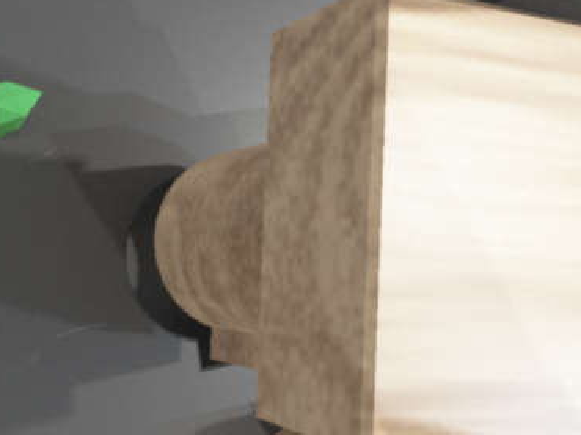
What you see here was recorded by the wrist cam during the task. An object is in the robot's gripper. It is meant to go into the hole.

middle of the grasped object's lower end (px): [236, 241]
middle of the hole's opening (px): [206, 256]
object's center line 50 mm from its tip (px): [388, 236]
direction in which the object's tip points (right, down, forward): [-0.36, 0.00, 0.93]
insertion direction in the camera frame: [-0.31, 0.00, 0.95]
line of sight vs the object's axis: 28°
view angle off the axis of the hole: 23°
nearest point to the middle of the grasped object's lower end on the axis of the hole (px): [231, 256]
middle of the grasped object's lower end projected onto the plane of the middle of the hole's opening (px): [211, 242]

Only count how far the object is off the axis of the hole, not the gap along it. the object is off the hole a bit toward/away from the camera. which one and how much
away, 1.3 mm

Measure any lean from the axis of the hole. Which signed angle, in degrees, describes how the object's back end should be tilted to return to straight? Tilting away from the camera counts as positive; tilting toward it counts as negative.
-3°

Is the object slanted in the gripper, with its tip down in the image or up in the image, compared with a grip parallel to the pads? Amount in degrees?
0°

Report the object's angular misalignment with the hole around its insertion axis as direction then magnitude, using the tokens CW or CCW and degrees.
CW 12

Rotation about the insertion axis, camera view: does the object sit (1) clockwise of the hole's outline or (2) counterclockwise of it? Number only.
1

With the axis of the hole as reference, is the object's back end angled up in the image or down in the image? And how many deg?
0°

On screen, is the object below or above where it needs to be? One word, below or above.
above

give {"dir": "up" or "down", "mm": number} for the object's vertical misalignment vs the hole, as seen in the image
{"dir": "up", "mm": 3.1}
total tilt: 3°
